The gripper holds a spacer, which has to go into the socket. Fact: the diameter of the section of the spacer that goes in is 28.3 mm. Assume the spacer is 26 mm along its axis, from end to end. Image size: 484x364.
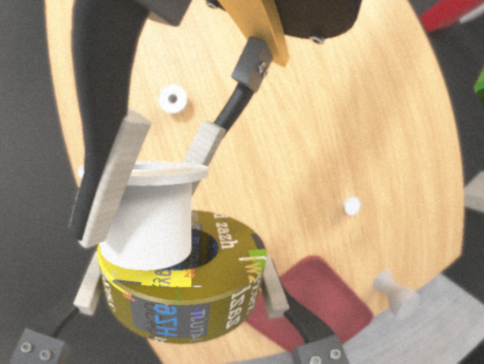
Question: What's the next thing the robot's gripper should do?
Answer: Tilt the spacer's back end 8 degrees closer to the camera, pivoting on its leading end. Move the spacer 11 mm right and 18 mm farther from the camera. Then push it straight in.
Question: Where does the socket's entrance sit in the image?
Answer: x=178, y=245
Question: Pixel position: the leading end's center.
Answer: x=145, y=247
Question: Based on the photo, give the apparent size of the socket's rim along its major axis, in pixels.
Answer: 81 px
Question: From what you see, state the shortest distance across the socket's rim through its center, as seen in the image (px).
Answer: 43 px
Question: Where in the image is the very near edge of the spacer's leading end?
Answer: x=142, y=269
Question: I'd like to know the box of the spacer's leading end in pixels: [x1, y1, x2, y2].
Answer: [101, 231, 190, 269]
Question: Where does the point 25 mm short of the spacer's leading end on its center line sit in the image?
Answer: x=143, y=169
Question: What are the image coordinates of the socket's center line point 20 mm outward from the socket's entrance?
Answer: x=178, y=200
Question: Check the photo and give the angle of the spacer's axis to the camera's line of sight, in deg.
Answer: 64 degrees
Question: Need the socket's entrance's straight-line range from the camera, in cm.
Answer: 9.8 cm
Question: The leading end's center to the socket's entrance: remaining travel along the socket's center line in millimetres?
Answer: 11 mm
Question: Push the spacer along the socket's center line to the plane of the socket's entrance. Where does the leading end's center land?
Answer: x=148, y=273
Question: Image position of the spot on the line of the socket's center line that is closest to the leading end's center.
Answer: x=178, y=221
